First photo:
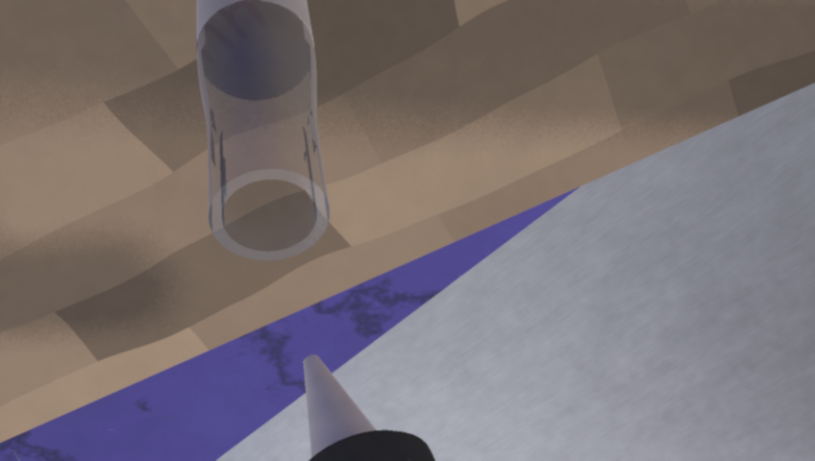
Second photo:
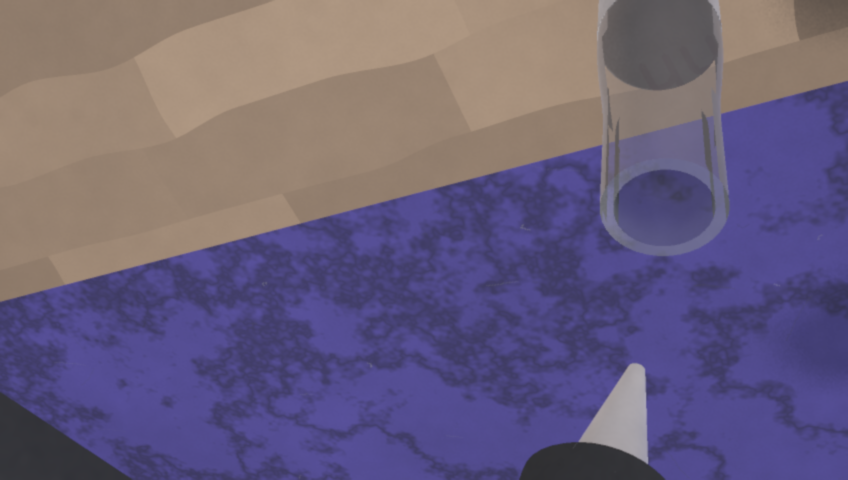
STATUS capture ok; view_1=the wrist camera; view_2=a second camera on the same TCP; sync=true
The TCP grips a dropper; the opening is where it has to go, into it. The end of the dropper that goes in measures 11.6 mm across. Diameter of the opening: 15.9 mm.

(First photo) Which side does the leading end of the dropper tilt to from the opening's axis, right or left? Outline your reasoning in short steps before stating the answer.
Leading end at (311, 360)
10 mm back along its center line: (332, 412)
If it were straight, that would be at (317, 416)
The difference has a component of 14.8 px right
At about 7.39 px/mm, that's 14.8 / 7.39 = 2.0 mm
Its tail end leans asin(2.0 / 10) = 12° that way, so its leading end points left
Final answer: left
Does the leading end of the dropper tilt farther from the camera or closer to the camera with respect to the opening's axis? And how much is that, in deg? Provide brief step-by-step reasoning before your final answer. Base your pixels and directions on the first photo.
Leading end at (311, 360)
10 mm back along its center line: (332, 412)
If it were straight, that would be at (317, 416)
The difference has a component of 0.1 px closer to the camera
At about 4.59 px/mm, that's 0.1 / 4.59 = 0.0 mm
Its tail end leans asin(0.0 / 10) = 0° that way
Final answer: 0 degrees
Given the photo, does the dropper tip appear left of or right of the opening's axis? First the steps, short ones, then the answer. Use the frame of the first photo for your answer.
Leading end at (311, 360), opening at (269, 216)
Gap along the axis ≈ 33.7 mm
Pushed straight in, it lands at (294, 209)
Its miss has a component of 24.9 px right
Scale that way ≈ 6.0 px/mm
Offset = 24.9 / 6.0 = 4.1 mm
Final answer: right
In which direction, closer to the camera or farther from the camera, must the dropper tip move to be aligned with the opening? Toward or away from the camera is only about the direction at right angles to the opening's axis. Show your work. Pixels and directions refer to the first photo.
The first photo: leading end at (311, 360), opening at (269, 216)
The second photo: leading end at (636, 369), opening at (663, 209)
Let g be the gap along the axis, d the offset away from the first photo's camera, and s the offset to the right in the first photo
s ≈ 4.2 mm
In the first photo it looks 21.0 mm out along the axis: 0.65 g + 0.76 d - 0.01 s = 21.0
In the second photo it looks 21.8 mm out along the axis: 0.64 g - 0.76 d - 0.14 s = 21.8
Solving: g = 33.7 mm, d = -1.1 mm
Final answer: farther
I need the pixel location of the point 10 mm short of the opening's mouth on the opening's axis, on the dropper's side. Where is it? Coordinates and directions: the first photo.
(273, 256)
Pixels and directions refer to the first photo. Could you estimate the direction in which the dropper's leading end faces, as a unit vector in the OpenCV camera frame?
[-0.35, -0.63, 0.70]
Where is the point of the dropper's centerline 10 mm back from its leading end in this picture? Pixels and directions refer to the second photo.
(621, 424)
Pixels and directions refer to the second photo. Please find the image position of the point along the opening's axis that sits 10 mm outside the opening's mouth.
(665, 250)
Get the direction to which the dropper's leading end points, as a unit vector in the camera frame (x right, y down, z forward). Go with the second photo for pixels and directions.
[0.34, -0.63, 0.70]
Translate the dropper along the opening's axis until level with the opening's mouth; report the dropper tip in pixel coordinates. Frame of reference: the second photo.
(636, 211)
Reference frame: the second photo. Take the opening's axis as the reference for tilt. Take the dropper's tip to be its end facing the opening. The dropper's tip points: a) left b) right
b
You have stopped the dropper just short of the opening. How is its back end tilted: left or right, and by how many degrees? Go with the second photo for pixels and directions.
Left, 11°
